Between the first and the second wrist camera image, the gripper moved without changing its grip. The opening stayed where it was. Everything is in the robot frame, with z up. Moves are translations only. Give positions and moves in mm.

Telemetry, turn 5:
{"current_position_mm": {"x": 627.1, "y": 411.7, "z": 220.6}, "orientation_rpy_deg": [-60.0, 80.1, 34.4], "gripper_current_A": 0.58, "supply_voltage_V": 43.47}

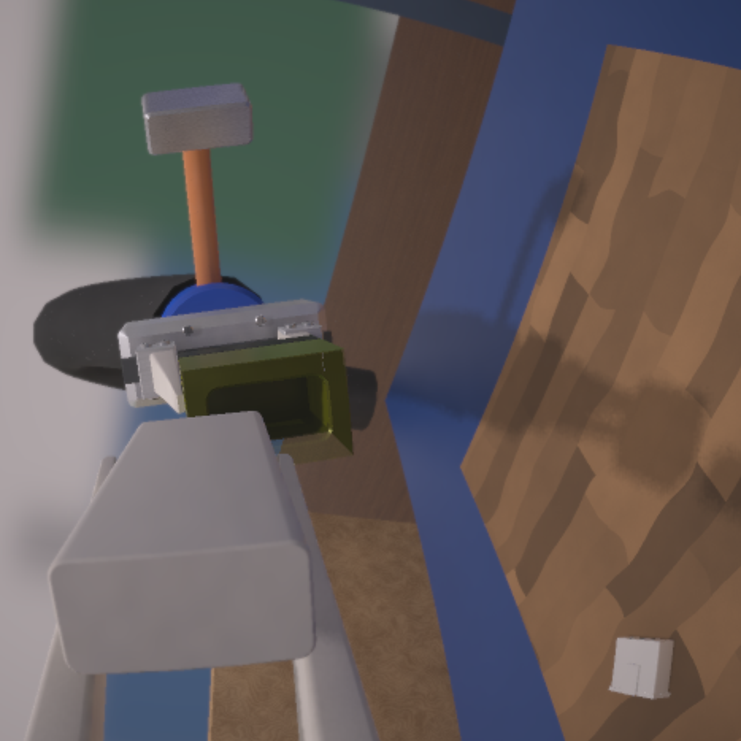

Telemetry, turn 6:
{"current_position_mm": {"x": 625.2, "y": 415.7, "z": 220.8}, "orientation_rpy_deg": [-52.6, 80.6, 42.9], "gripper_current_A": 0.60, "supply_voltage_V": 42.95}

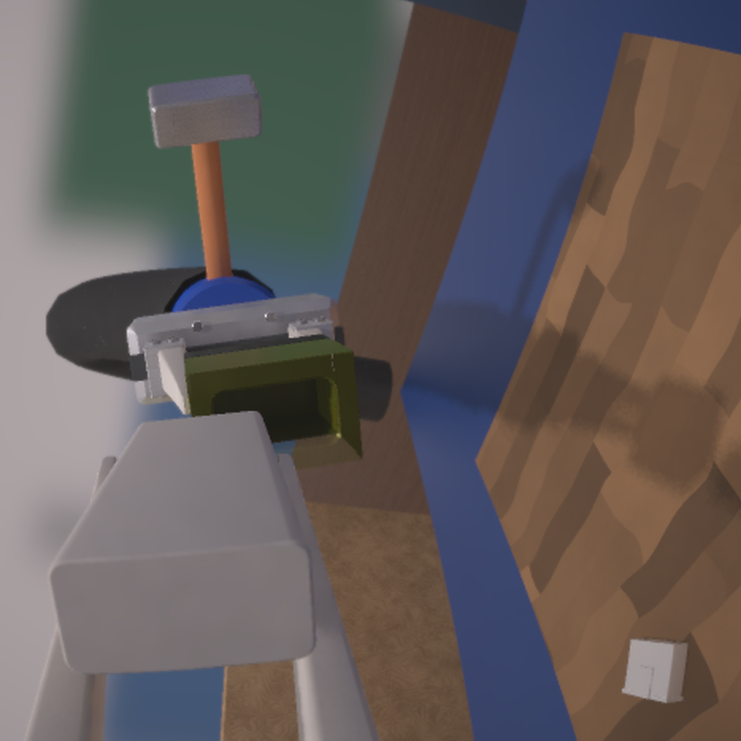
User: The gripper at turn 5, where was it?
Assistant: {"x": 627.1, "y": 411.7, "z": 220.6}
